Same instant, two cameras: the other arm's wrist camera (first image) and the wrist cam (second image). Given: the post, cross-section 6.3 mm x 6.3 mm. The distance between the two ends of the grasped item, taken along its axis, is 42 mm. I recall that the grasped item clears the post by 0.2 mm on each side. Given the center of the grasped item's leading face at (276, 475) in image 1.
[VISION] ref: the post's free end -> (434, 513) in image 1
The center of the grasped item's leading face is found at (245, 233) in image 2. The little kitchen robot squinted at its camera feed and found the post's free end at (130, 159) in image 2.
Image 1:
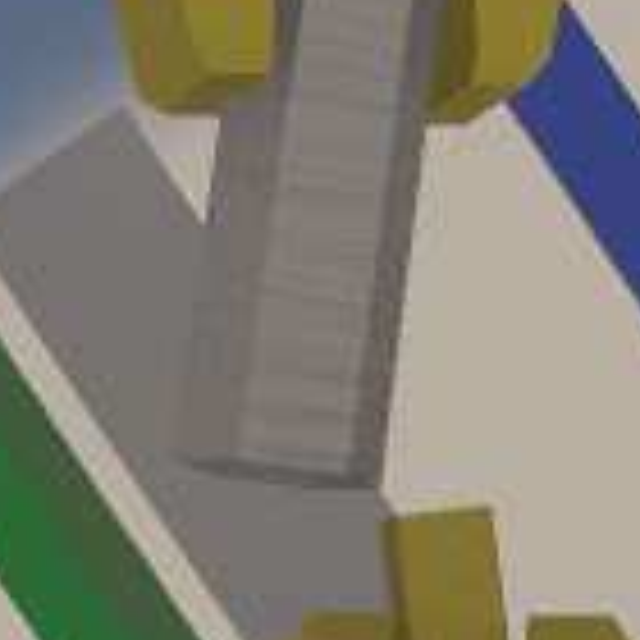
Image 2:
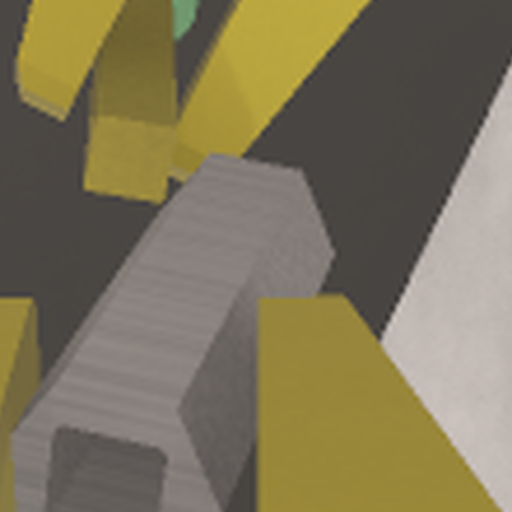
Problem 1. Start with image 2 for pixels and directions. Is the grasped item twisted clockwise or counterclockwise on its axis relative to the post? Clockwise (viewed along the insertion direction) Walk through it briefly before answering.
Across its leading end, its midline runs from (162, 216) to (329, 251)
Matched to the post, that would run from (163, 212) to (329, 255)
So it's rolled about 3° counterclockwise
Final answer: Counterclockwise

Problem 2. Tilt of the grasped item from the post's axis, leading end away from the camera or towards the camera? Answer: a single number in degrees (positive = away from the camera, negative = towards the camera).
3

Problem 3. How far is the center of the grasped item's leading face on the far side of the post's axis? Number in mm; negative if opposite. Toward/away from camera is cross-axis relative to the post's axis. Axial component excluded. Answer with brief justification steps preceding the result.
Image 2: leading end at (245, 233), post at (130, 159)
Image 1: leading end at (276, 475), post at (434, 513)
Let g be the gap along the axis, d the offset away from image 2's camera, and s the offset to the right in image 2
s ≈ 8.6 mm
In image 2 it looks 5.5 mm out along the axis: 0.37 g + 0.93 d - 0.07 s = 5.5
In image 1 it looks 3.7 mm out along the axis: 1.0 g - 0.04 d + 0.02 s = 3.7
Solving: g = 3.7 mm, d = 5.1 mm
Final answer: 5.1

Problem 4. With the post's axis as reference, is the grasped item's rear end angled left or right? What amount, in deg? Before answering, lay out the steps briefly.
Leading end at (245, 233)
30 mm back along its center line: (153, 399)
If it were straight, that would be at (266, 425)
The difference has a component of 111.9 px left
At about 15.93 px/mm, that's 111.9 / 15.93 = 7.0 mm
Its rear end leans asin(7.0 / 30) = 13° that way, so its leading end points right
Final answer: Left, 13°
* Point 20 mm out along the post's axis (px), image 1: (398, 210)
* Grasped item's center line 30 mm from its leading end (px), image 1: (336, 37)
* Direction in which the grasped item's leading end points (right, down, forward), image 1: [-0.11, 0.99, -0.10]
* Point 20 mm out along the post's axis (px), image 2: (127, 267)
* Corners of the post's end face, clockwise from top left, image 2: (96, 114), (178, 128), (163, 203), (82, 190)
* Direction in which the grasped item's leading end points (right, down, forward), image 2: [0.19, -0.30, 0.93]
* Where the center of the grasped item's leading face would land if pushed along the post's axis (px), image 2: (243, 214)
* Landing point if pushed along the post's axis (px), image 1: (283, 532)
